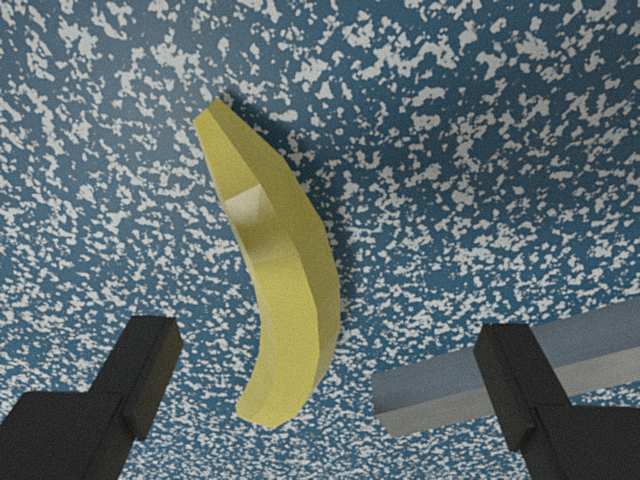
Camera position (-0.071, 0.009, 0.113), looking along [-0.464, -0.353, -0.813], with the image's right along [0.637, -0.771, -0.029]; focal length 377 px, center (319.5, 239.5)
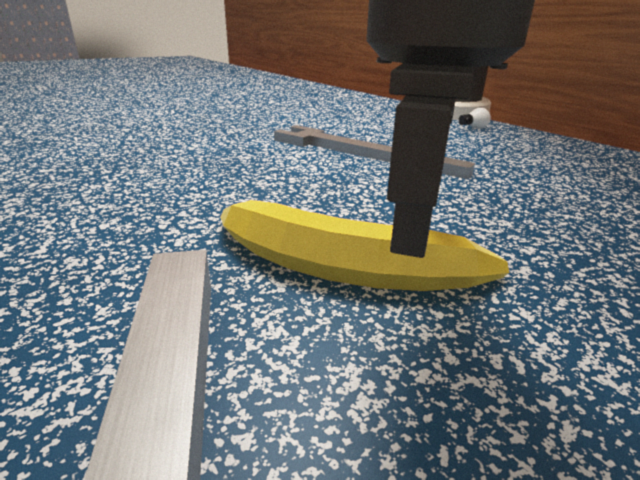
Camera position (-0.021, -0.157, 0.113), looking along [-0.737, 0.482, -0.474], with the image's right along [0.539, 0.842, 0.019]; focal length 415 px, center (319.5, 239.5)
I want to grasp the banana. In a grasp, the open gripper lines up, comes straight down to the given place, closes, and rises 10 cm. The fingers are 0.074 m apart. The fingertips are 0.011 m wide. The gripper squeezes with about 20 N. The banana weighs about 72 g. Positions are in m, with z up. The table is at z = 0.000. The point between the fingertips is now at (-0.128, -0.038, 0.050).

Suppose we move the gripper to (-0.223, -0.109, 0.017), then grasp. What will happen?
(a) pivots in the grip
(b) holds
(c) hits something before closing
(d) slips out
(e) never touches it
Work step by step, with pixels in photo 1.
Open fingertips: (241, 436) and (387, 441)
Their height above the table: 0.017 m
Way in: clear.
Between the pads: nothing. They close 0.005 m short of it.
Answer: e

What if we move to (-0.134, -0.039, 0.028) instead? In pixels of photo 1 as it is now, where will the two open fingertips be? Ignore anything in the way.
(199, 284) and (441, 289)

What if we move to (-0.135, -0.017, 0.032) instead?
(122, 260) and (388, 265)

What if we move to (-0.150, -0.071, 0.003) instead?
(265, 304) and (446, 308)
